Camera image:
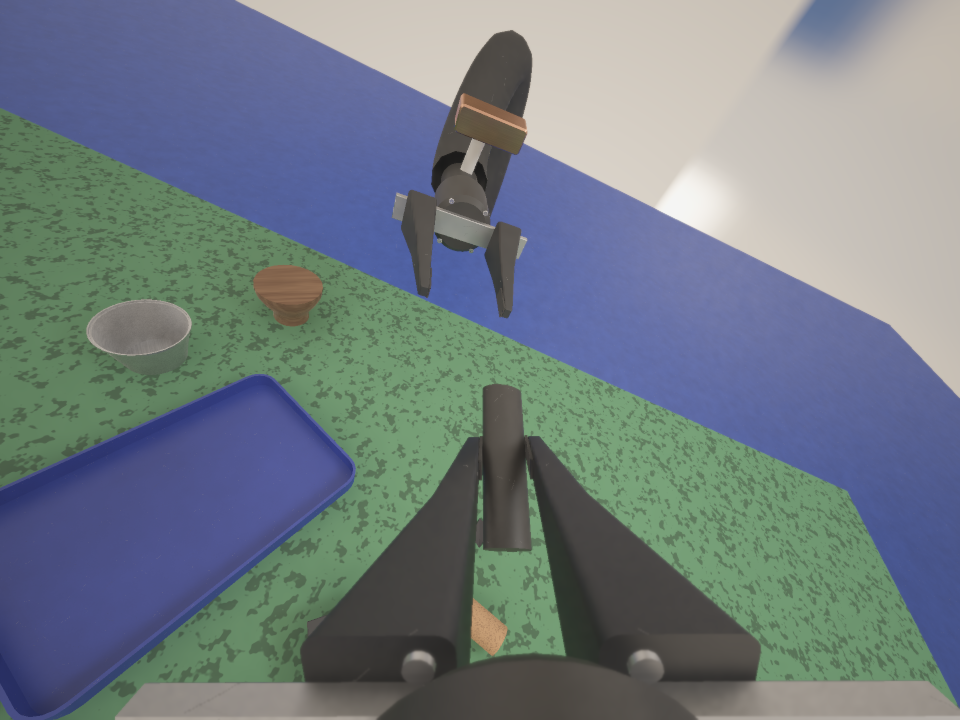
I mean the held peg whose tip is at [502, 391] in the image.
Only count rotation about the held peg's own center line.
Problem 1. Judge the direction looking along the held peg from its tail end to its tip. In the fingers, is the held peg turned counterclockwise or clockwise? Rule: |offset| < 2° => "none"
clockwise

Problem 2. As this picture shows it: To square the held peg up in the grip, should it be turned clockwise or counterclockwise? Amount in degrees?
counterclockwise, 27°

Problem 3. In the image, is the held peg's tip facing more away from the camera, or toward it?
away

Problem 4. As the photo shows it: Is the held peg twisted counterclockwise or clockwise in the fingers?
clockwise

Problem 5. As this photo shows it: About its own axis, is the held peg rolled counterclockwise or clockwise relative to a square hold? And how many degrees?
clockwise, 27°
